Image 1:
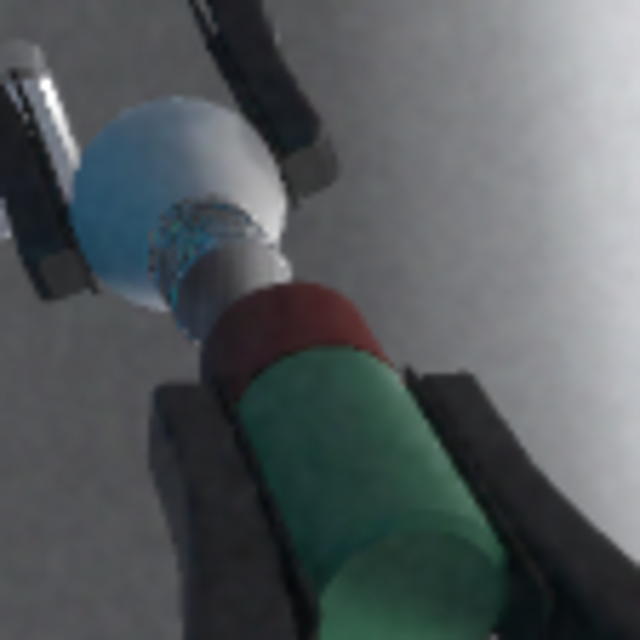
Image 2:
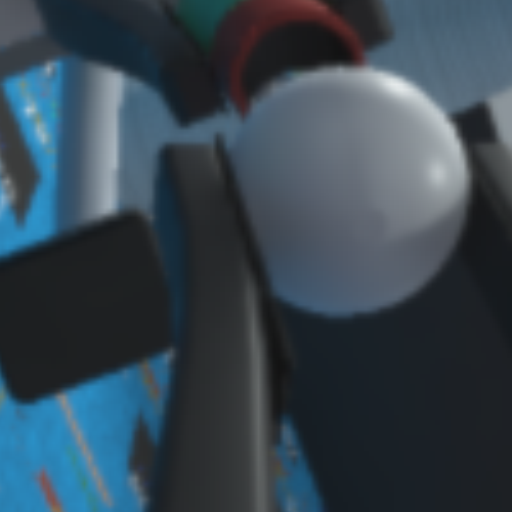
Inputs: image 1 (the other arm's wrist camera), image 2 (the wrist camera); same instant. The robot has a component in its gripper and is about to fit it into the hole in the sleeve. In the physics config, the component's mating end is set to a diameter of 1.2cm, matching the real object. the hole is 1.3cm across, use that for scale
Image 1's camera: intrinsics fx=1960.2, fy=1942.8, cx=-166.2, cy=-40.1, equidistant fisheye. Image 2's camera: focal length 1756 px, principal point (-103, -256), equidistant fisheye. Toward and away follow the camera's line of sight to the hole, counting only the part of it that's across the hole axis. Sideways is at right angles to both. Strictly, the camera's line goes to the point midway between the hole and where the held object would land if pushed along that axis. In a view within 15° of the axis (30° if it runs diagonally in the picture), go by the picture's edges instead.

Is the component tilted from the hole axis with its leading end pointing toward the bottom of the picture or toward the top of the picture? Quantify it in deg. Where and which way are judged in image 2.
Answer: 0°
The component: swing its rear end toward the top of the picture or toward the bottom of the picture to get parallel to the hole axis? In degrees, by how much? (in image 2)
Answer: 0°
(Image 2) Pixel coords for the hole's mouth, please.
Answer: (299, 77)
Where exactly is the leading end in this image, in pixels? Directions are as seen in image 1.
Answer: (233, 297)
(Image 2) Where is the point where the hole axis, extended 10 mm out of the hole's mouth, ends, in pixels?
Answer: (318, 97)
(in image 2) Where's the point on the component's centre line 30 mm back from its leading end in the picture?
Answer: (353, 203)
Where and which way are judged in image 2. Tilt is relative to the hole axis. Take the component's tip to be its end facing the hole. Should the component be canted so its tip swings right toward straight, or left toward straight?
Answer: Left
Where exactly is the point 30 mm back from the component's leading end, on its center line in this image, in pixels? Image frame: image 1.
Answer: (169, 191)
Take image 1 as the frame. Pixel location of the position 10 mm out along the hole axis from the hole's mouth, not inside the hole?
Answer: (262, 314)
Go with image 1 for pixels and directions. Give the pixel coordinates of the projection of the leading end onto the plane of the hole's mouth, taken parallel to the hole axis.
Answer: (254, 340)
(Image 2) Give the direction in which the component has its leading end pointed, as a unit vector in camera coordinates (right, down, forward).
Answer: [0.06, -0.02, 1.00]
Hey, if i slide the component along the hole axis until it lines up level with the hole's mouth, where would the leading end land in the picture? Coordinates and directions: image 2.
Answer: (280, 103)
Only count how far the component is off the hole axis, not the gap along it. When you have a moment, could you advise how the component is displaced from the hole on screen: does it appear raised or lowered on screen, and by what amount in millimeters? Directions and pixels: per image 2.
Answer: Lowered, 3 mm
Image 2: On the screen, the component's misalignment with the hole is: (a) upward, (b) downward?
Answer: (b) downward
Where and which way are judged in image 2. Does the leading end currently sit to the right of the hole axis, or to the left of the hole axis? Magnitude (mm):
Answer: left, 2 mm
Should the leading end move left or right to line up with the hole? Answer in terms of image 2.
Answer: right
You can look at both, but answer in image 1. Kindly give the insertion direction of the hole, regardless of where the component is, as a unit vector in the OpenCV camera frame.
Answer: [0.00, 0.24, -0.97]
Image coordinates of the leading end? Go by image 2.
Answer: (298, 124)
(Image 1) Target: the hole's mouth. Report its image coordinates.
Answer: (285, 359)
